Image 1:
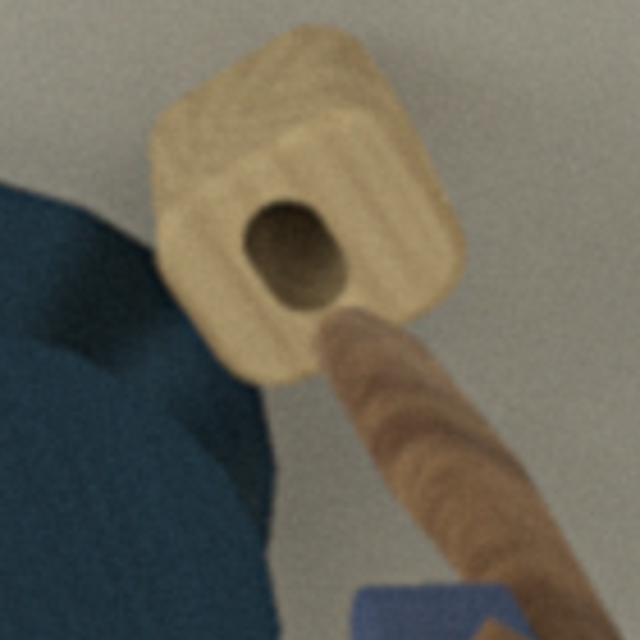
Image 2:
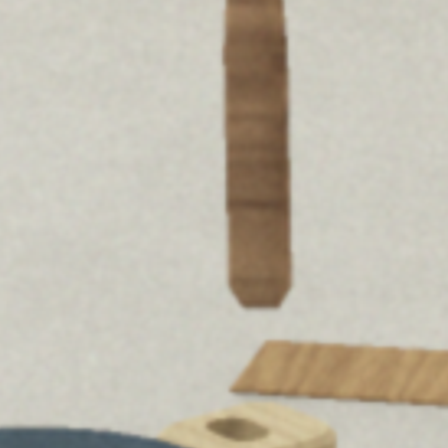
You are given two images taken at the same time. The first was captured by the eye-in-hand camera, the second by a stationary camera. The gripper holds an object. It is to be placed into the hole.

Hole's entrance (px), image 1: (296, 256)
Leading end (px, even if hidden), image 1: (366, 347)
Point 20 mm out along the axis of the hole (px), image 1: (314, 327)
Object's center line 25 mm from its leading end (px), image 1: (407, 407)
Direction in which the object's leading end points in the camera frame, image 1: [0.07, -0.22, 0.97]
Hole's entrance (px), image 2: (237, 429)
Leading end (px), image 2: (260, 307)
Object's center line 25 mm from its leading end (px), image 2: (257, 174)
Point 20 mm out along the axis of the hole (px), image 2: (235, 329)
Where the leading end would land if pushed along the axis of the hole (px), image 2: (262, 428)
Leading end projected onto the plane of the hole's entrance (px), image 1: (339, 259)
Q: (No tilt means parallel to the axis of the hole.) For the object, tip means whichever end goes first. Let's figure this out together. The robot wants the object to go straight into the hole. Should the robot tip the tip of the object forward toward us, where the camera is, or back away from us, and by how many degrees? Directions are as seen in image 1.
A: Forward toward us, 11 degrees.
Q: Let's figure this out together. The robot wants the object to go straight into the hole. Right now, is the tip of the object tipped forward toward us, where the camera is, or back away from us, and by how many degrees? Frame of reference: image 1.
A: Back away from us, 11 degrees.
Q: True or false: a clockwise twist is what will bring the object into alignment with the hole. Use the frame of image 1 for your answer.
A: True
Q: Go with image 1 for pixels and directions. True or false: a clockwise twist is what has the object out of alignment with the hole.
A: False
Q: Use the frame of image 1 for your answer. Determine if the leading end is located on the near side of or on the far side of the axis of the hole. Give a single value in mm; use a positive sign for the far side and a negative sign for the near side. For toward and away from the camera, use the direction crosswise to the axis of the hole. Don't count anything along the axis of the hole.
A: 1.7
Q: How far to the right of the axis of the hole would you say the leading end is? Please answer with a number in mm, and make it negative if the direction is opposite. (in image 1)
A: 4.5
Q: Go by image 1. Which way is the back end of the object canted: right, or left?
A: It's canted right.
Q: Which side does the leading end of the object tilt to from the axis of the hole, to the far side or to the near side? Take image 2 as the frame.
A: Near side
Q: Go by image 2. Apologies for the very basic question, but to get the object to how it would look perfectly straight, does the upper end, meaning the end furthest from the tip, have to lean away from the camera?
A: No
